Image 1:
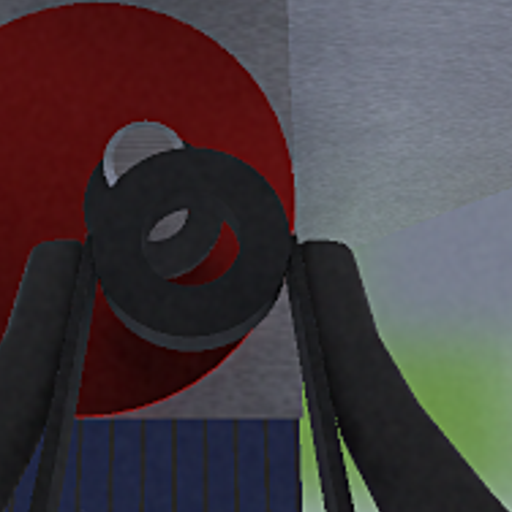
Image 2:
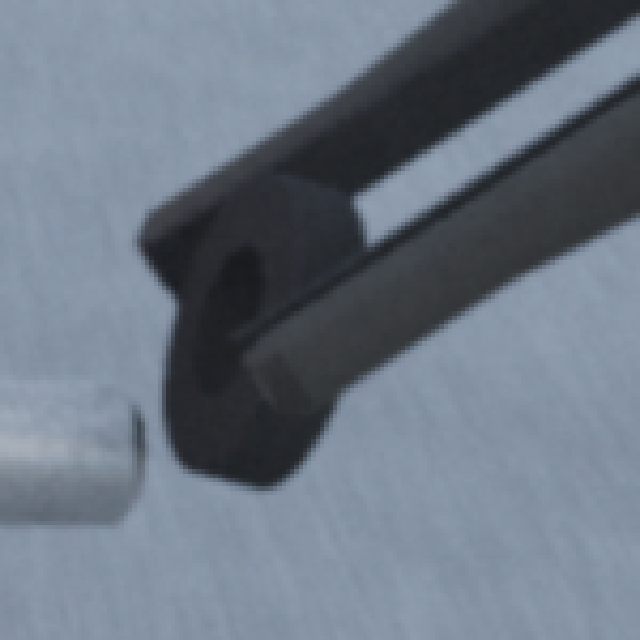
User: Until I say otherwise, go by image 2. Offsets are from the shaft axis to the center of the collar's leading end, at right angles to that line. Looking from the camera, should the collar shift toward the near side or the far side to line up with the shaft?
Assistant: Far side
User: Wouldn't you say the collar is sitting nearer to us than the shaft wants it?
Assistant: Yes
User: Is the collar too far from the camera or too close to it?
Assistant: Too close to the camera, by 9 mm.
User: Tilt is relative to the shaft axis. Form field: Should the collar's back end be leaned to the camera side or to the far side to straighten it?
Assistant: The back end should be leaned 6° to the camera side.
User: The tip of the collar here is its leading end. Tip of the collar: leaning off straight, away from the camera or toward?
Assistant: Toward
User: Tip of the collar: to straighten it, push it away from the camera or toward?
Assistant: Away
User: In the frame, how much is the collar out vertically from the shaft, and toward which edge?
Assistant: 9 mm, toward the top edge
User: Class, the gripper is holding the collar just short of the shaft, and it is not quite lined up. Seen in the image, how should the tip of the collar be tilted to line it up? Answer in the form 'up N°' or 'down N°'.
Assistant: down 13°
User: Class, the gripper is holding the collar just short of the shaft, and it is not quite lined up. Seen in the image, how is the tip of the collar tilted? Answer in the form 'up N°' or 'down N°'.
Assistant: up 13°
